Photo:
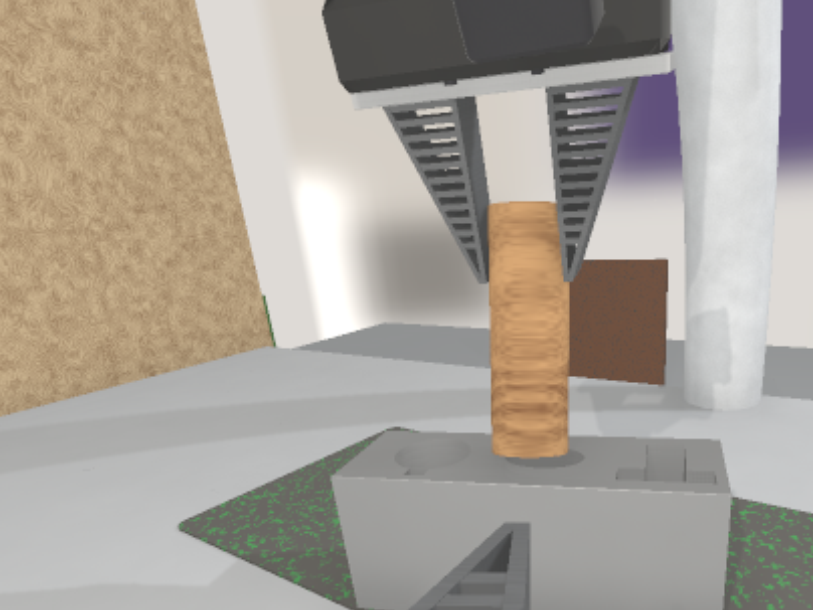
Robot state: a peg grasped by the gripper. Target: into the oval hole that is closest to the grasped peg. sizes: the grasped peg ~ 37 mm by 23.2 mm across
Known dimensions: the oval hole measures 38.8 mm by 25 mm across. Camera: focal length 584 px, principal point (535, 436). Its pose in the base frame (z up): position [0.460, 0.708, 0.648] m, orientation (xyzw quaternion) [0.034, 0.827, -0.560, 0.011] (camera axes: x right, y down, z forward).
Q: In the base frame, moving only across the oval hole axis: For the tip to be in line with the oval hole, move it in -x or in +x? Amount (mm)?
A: -x, 6.9 mm

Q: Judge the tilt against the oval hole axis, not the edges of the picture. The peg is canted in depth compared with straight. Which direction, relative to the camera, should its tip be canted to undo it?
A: Away from the camera

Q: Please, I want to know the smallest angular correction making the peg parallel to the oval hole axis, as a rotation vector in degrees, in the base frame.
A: [-10, 4, 0]

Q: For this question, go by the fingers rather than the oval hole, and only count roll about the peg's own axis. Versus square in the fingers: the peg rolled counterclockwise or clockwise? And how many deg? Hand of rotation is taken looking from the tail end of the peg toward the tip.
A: Counterclockwise, 16 degrees

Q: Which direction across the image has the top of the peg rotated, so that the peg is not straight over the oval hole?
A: Right

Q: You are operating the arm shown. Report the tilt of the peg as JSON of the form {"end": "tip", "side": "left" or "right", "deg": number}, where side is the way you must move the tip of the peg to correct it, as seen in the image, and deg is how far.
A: {"end": "tip", "side": "right", "deg": 3}

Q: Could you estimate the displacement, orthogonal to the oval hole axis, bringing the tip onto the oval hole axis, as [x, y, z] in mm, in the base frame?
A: [-6.9, 1.6, 0.0]

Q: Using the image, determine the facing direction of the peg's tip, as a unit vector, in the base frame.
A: [0.06, 0.18, -0.98]

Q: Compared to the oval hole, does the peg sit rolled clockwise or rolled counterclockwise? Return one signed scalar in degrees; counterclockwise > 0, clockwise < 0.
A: +12

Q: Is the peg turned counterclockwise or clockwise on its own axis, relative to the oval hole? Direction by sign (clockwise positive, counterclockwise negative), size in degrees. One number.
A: -12

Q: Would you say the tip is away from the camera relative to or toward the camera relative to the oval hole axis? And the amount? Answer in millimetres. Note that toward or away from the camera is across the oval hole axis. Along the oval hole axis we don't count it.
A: Can't tell exactly from this view: probably between 4.0 mm toward and 7.0 mm away. A closer look or another angle would help.

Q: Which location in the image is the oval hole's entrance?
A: (544, 457)

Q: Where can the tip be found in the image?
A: (530, 452)

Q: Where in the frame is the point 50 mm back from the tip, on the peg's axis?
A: (529, 348)

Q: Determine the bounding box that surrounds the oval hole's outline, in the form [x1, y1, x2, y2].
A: [505, 446, 584, 468]

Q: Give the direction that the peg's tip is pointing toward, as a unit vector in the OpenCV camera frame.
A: [0.00, 0.98, 0.20]

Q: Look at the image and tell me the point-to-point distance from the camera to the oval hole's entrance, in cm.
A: 28.3 cm

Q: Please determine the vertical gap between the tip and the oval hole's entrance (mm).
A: 2.4 mm

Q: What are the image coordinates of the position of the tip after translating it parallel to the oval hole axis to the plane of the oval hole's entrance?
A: (530, 456)
